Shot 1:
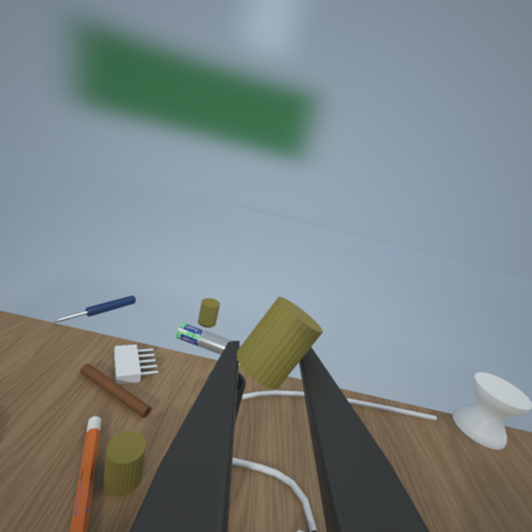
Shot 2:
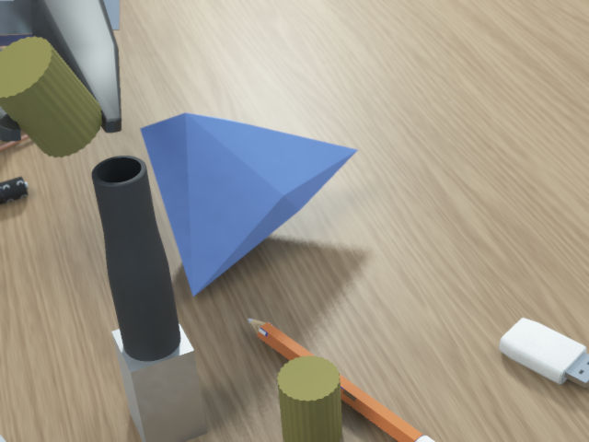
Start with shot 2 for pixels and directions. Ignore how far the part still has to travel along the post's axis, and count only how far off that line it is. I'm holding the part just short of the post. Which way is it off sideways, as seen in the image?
Left.
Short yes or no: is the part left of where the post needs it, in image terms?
Yes
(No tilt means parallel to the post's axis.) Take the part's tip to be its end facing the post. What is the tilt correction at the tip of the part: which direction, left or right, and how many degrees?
Left, 22°
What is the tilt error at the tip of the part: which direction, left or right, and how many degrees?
Right, 22°
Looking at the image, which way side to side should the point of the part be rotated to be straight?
Left
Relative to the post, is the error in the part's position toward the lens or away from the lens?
Away from the lens
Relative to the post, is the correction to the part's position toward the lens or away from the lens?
Toward the lens
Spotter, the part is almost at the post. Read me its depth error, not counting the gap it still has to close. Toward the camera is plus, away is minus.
-5 mm
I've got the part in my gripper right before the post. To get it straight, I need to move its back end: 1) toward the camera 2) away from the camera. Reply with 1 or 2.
2
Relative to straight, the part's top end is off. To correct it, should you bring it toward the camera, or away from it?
away
